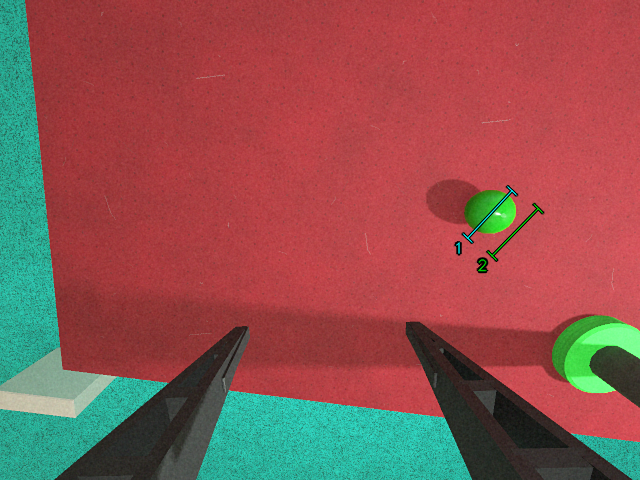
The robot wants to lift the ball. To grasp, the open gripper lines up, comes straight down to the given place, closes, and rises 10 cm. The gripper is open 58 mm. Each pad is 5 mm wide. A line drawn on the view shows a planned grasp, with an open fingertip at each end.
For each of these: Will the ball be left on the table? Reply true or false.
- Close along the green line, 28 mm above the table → true
